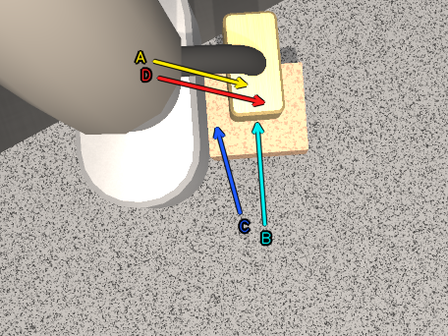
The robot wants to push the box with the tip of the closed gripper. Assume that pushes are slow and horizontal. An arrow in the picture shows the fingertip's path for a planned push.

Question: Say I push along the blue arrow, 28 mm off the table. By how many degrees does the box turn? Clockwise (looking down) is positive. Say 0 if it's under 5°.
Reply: 27
